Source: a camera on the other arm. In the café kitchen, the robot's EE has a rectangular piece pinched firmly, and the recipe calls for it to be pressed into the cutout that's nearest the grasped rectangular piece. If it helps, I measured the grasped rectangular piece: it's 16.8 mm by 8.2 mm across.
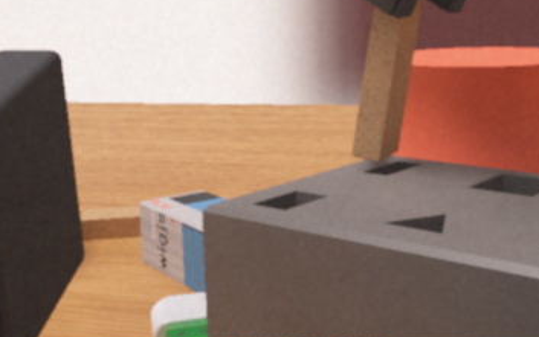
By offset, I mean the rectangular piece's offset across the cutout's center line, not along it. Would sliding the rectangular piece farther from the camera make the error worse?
Yes
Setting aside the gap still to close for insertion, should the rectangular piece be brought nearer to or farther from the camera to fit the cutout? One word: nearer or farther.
nearer
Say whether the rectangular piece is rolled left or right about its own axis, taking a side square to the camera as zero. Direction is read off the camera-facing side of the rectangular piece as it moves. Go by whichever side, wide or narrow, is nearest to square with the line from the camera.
Left
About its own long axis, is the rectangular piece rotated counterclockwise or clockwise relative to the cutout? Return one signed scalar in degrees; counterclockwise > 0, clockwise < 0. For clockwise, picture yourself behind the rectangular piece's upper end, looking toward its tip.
17
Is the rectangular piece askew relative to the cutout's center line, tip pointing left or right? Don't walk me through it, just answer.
Left
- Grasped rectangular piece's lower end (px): (375, 154)
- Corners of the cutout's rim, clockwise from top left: (361, 172), (398, 161), (423, 164), (387, 175)
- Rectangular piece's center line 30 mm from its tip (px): (391, 51)
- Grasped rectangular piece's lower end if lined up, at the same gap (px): (392, 156)
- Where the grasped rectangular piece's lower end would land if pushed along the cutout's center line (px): (375, 165)
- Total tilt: 11°
